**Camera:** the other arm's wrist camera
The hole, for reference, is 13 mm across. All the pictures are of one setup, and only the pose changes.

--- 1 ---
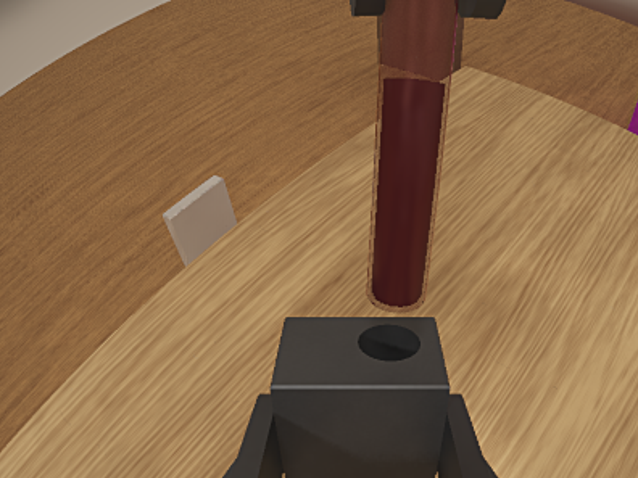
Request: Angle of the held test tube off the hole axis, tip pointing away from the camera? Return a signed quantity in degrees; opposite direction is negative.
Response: -0.2
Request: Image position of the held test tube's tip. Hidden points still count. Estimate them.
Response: (395, 298)
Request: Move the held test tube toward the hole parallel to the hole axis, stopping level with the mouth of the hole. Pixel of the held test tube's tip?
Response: (393, 353)

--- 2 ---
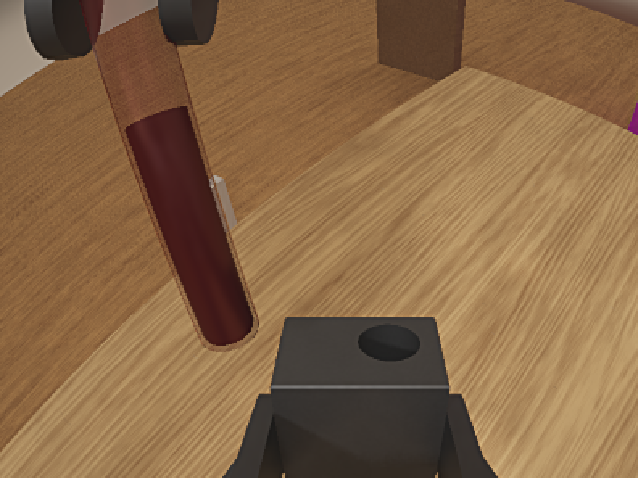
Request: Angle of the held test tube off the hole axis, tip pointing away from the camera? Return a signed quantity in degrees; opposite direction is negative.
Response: +1.6
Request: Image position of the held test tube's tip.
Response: (231, 334)
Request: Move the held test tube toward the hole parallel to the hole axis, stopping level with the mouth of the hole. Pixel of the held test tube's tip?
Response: (240, 382)

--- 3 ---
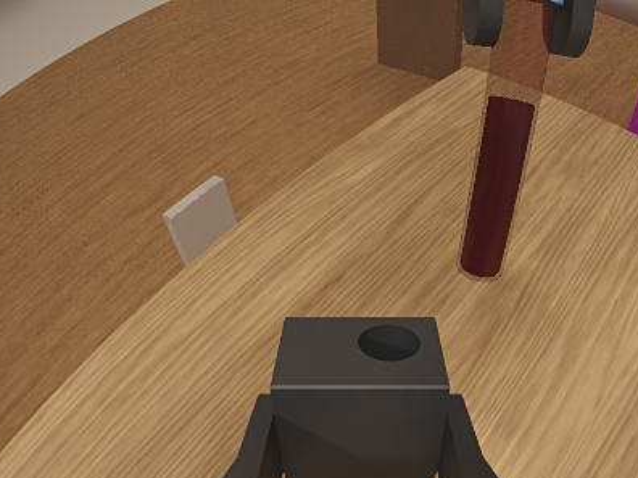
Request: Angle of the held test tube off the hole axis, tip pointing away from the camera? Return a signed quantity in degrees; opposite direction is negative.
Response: +0.2
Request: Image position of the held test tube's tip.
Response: (478, 271)
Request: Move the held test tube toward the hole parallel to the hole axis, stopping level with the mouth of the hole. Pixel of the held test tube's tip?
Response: (474, 302)
